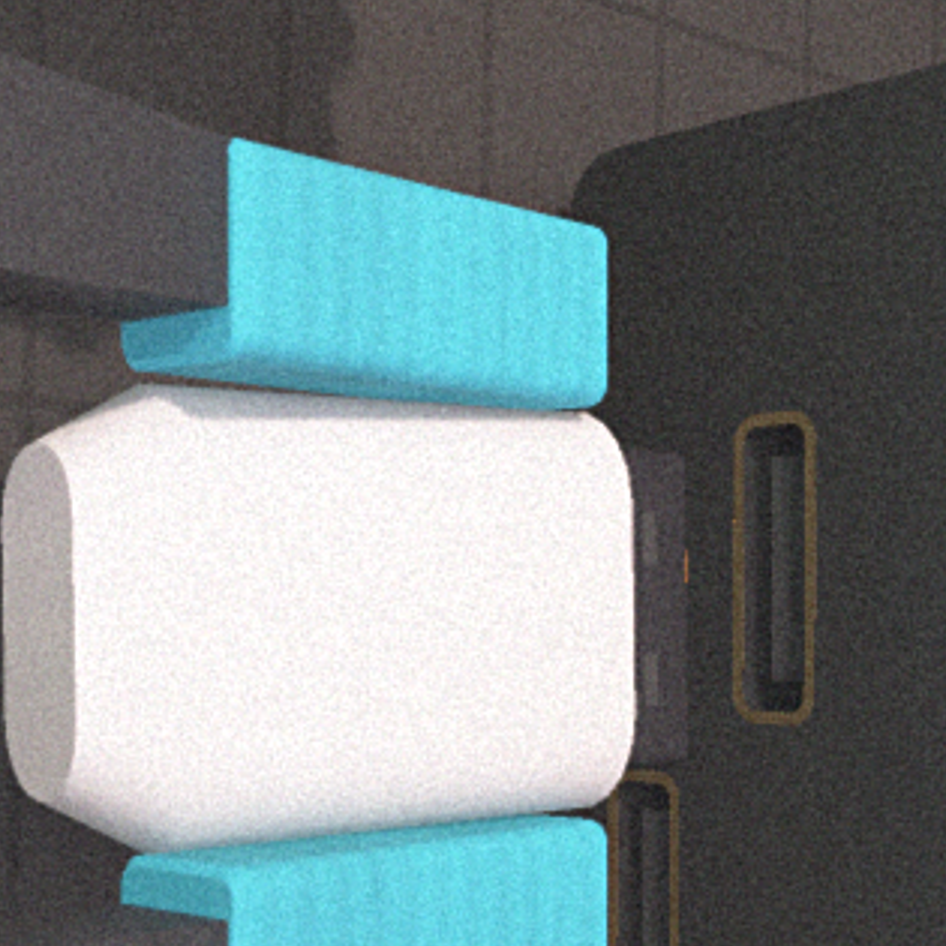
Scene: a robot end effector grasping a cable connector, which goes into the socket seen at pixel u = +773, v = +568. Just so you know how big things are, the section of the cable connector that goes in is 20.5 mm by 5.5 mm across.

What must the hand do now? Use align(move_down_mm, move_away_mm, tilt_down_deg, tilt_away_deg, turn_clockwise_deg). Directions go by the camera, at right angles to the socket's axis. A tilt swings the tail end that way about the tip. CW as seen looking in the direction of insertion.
align(-2.9, 4.1, -1, -2, 0)
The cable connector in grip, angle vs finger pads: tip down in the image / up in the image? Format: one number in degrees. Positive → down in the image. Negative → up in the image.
-1
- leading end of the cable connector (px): [658, 608]
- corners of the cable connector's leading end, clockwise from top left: [628, 454], [686, 448], [690, 766], [632, 761]
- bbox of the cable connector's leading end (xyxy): [628, 448, 690, 766]
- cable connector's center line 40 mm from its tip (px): [107, 620]
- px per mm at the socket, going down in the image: 13.7
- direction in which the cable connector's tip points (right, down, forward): [0.78, -0.02, 0.63]
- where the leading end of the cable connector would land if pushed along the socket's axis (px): [817, 608]
